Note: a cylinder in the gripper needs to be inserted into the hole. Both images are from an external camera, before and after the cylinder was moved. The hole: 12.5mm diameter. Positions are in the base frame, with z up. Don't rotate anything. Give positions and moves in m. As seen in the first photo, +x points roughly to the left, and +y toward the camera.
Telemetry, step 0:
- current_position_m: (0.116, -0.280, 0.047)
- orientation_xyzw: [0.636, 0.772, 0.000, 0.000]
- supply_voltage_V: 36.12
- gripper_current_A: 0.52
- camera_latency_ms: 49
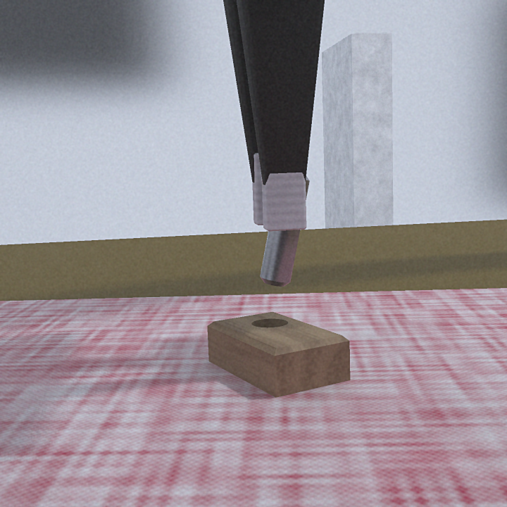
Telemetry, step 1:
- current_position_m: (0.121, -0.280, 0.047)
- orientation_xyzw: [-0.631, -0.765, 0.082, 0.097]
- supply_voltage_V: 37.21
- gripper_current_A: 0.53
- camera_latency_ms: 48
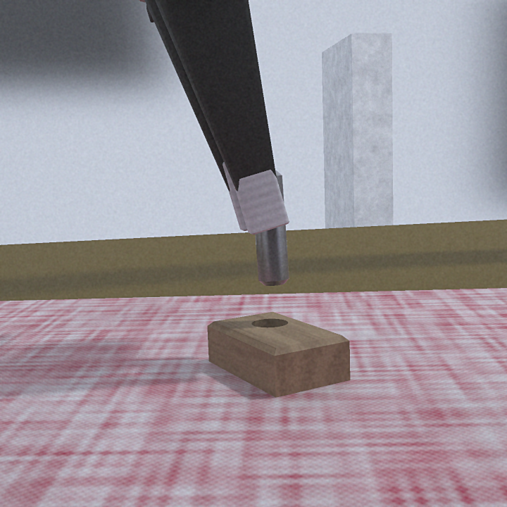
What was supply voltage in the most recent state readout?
37.21 V

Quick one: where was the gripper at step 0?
(0.116, -0.280, 0.047)
